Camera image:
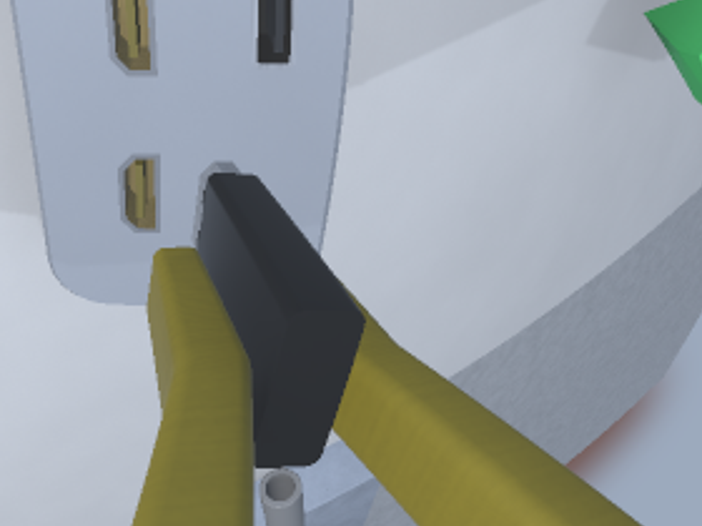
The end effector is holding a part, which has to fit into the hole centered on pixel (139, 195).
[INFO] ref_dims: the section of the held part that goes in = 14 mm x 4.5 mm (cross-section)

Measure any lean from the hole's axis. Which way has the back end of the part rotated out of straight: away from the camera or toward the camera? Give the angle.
Toward the camera, 16°
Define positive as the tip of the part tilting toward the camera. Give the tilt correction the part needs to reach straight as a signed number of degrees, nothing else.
16
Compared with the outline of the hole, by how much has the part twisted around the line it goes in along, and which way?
Clockwise, 7°.
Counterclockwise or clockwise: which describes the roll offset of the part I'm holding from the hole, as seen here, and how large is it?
Clockwise, 7°.
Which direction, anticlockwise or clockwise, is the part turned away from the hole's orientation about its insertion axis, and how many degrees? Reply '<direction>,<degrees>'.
clockwise,7
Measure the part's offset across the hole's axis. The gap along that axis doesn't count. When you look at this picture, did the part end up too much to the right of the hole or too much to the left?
right
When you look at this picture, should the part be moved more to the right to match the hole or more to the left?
left
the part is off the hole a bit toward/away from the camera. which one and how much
toward, 10.8 mm
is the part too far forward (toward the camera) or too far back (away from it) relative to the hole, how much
too far forward, 10.8 mm
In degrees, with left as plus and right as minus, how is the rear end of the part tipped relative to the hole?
-10°
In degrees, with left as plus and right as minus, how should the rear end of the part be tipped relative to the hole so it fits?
+10°
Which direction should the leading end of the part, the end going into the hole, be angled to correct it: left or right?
right
